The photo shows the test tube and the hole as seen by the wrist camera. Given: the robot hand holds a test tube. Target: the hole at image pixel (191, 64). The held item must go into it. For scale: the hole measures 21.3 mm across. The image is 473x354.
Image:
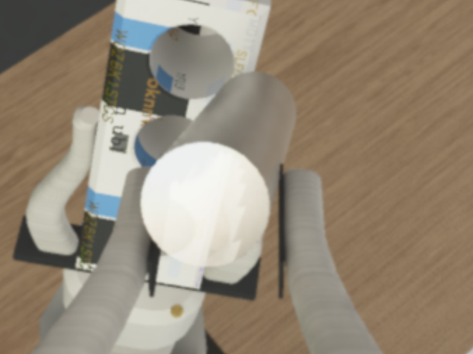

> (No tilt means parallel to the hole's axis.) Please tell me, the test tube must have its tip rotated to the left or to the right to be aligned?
To the left.
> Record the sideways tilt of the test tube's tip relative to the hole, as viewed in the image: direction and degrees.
Right, 6°
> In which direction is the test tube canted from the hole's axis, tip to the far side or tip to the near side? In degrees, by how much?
Far side, 21°
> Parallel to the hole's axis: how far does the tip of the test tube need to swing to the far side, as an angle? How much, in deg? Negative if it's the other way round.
-21
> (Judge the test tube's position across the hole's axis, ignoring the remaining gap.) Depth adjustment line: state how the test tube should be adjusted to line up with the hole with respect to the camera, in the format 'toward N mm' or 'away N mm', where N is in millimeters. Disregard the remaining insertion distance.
toward 4 mm
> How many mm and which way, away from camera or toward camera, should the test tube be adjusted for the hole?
4 mm toward the camera.
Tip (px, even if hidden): (255, 112)
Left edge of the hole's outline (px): (149, 59)
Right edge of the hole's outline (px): (234, 68)
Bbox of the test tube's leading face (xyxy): [218, 75, 291, 148]
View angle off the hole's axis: 29°
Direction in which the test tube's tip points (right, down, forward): [0.05, -0.21, 0.98]
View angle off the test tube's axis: 12°
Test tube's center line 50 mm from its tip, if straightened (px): (250, 244)
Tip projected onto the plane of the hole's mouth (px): (256, 82)
